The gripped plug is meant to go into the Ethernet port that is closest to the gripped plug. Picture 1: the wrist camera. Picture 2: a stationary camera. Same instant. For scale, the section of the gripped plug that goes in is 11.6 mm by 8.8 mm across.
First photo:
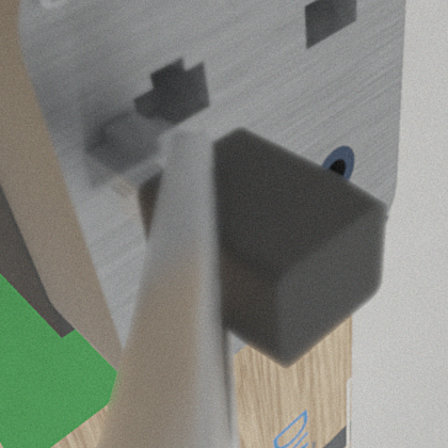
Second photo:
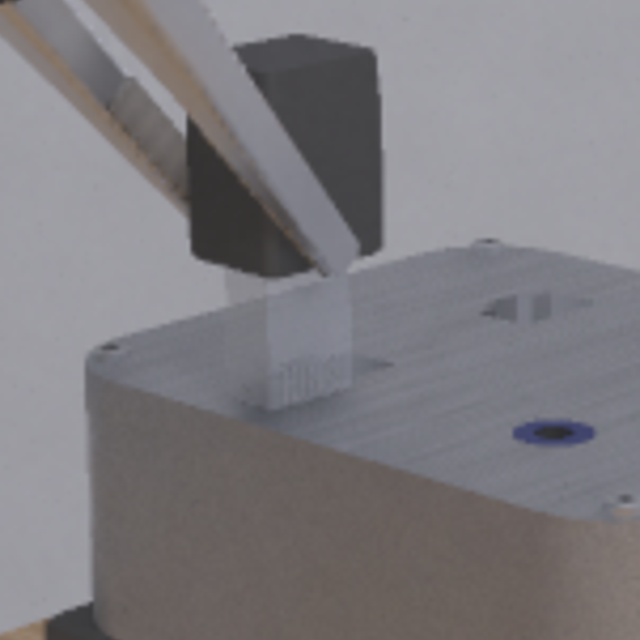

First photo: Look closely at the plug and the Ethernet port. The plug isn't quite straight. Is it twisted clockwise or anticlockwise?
clockwise
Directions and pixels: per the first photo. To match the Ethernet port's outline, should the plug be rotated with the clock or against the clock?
against
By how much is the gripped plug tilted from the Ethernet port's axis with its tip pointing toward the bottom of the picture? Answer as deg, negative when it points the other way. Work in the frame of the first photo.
0
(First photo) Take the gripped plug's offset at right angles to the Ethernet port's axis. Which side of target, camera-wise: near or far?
Near.
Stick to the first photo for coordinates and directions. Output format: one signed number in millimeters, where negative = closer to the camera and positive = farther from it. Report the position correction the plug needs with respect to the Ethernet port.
3.2
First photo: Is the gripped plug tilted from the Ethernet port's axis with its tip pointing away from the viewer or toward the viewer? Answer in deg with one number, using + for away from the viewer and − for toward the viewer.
0
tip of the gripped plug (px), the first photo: (126,153)
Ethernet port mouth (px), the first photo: (173,102)
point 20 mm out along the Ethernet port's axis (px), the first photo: (277,155)
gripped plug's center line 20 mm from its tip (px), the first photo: (224,216)
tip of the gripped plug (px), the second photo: (290,394)
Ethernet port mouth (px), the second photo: (331,370)
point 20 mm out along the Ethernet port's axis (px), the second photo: (327,188)
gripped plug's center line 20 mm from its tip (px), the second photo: (286,208)
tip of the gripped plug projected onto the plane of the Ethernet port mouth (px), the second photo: (290,395)
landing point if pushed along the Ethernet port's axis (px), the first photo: (125,153)
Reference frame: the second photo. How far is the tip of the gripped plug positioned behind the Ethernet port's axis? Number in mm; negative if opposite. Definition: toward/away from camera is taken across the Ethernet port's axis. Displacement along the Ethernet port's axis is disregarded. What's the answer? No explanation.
-8.8
